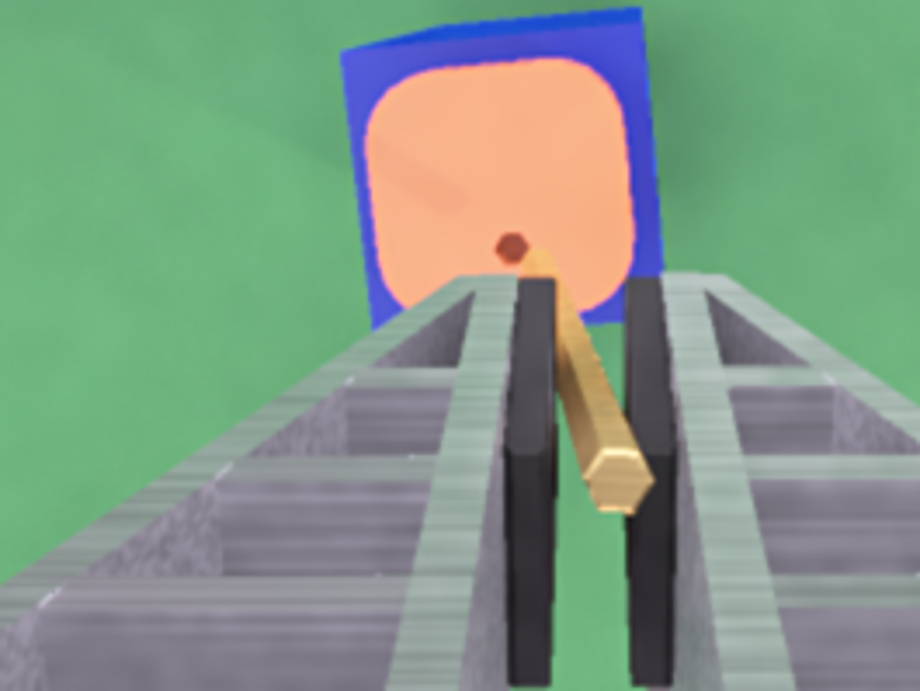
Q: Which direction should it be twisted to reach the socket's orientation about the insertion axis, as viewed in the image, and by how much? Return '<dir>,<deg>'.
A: counterclockwise,10
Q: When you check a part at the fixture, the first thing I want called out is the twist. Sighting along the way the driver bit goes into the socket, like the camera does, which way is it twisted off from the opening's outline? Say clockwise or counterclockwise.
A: clockwise
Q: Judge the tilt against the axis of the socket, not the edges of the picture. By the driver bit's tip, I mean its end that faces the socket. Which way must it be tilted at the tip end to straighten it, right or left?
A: right
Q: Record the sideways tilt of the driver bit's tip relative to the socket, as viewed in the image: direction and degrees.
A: Left, 6°
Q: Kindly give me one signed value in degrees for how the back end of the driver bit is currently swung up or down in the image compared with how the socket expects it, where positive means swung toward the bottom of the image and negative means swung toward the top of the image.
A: -2°
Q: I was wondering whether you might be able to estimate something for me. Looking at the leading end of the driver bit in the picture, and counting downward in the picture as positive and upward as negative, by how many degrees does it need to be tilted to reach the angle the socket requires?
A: -2°
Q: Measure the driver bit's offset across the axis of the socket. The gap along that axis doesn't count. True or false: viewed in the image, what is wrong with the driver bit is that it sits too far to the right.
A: True
